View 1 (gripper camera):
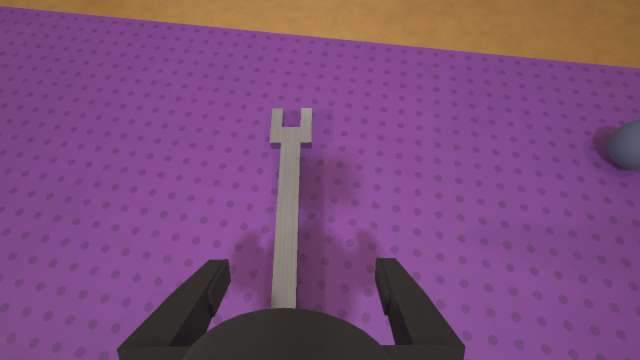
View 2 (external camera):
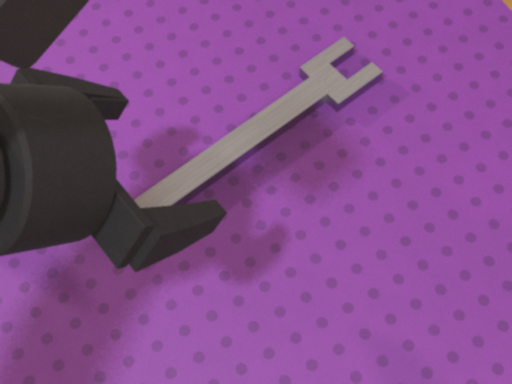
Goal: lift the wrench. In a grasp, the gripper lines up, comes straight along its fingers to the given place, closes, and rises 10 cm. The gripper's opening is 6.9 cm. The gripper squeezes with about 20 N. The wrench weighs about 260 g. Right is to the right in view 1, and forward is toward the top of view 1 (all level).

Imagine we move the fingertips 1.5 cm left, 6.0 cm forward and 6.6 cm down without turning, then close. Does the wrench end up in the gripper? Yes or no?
Yes

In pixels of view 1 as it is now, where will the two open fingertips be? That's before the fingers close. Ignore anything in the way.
[245, 206] and [335, 205]

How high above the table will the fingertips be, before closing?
0.9 cm
